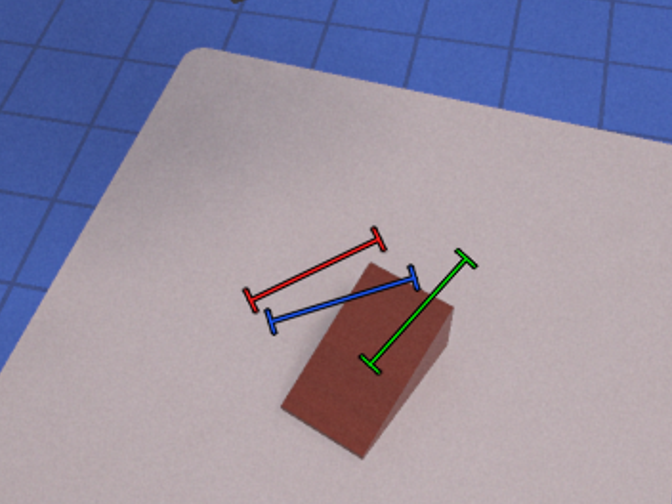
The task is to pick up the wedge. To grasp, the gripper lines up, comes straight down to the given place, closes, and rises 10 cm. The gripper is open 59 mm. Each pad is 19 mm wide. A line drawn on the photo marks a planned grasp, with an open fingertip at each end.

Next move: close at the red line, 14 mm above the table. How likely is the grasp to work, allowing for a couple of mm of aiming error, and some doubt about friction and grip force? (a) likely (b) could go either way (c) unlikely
c
